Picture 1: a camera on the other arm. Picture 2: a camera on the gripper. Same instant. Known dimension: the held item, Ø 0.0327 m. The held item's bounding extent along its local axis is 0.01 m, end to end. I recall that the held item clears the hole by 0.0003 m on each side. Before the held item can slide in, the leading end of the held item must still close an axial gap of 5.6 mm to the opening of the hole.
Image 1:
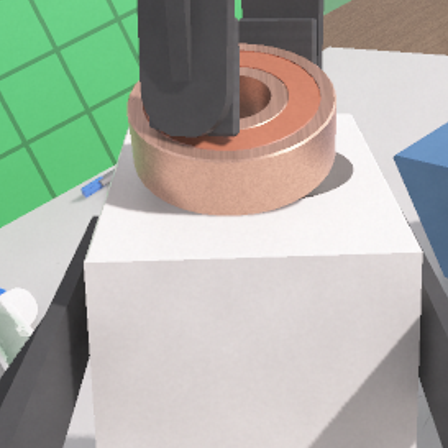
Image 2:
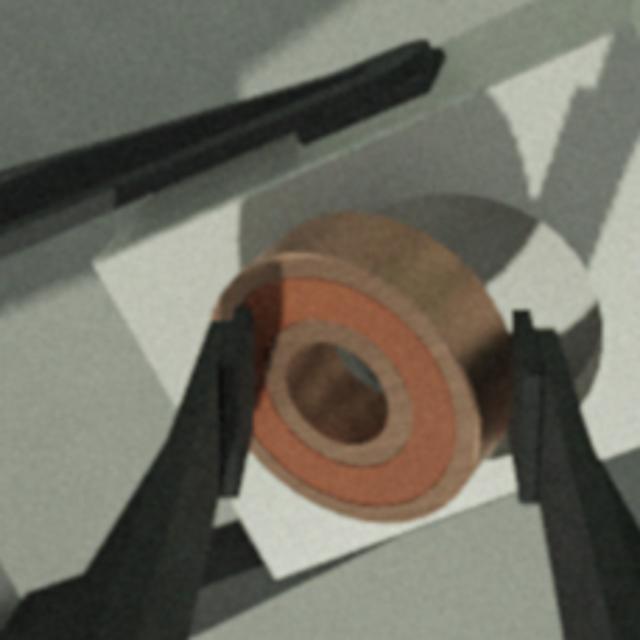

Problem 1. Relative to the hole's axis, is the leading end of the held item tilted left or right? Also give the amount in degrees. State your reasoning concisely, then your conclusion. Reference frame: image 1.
Leading end at (234, 148)
10 mm back along its center line: (231, 97)
If it were straight, that would be at (233, 88)
The difference has a component of 1.7 px left
At about 6.33 px/mm, that's 1.7 / 6.33 = 0.3 mm
Its tail end leans asin(0.3 / 10) = 2° that way, so its leading end points right
Answer: right, 2°
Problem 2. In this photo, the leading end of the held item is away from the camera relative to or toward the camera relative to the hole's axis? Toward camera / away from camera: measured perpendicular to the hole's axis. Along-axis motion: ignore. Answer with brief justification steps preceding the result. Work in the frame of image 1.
Image 1: leading end at (234, 148), hole at (256, 167)
Image 2: leading end at (382, 345), hole at (455, 331)
Let g be the gap along the axis, d the offset away from image 1's camera, and s the offset to the right in image 1
s ≈ -3.5 mm
In image 1 it looks 3.2 mm out along the axis: 0.95 g + 0.33 d = 3.2
In image 2 it looks -7.2 mm across the axis (right is positive): 0.76 d + 0.65 s = -7.2
Solving: g = 5.6 mm, d = -6.5 mm
Answer: toward
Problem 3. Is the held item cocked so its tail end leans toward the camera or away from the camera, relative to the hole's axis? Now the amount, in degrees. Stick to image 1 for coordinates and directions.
toward, 20°
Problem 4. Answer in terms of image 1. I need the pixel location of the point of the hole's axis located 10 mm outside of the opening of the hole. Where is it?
(255, 111)
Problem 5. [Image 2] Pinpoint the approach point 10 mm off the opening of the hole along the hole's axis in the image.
(443, 371)
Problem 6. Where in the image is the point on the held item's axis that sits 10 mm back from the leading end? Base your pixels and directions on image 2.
(337, 393)
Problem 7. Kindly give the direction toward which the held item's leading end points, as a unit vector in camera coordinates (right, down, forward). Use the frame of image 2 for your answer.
[0.46, -0.38, 0.80]
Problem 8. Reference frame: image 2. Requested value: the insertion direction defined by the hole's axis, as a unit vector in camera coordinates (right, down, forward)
[0.16, -0.30, 0.94]
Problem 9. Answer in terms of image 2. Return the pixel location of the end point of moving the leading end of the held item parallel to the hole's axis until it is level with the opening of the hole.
(390, 324)
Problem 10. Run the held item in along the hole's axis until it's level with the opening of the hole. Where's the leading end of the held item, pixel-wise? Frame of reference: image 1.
(235, 181)
